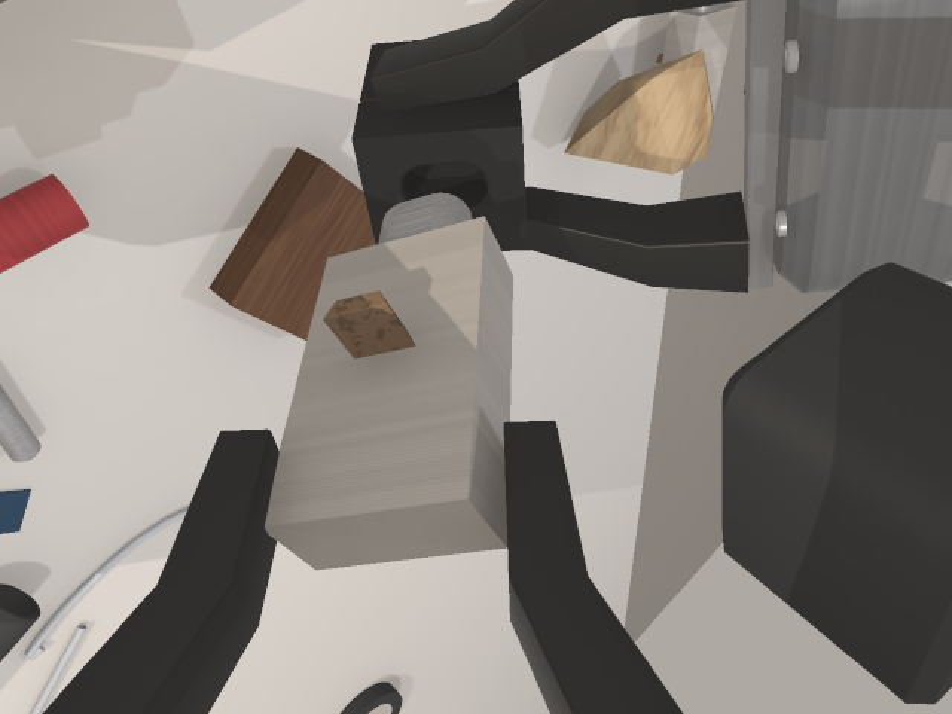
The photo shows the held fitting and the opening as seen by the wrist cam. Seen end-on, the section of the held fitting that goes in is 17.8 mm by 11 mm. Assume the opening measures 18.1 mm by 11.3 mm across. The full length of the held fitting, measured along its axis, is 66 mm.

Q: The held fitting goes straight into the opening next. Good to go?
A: Not yet. Swing the held fitting's tail end 2° right and 4° closer to the camera, pivoting on its tip. Turn it 16° clockwise, as seen from its tail end. Move the held fitting 3.0 mm right and 0.7 mm farther from the camera. Then slide it straight in.
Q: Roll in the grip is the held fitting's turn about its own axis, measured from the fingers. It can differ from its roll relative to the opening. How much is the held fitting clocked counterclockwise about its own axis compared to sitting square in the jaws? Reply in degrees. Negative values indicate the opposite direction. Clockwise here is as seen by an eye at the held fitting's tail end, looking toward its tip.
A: 18
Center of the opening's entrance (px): (444,190)
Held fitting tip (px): (427,218)
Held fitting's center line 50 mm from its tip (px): (397,437)
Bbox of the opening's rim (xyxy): [400, 165, 488, 214]
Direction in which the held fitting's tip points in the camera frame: [0.05, -0.78, 0.62]
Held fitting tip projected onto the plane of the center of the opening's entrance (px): (429,186)
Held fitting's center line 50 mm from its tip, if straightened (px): (412,424)
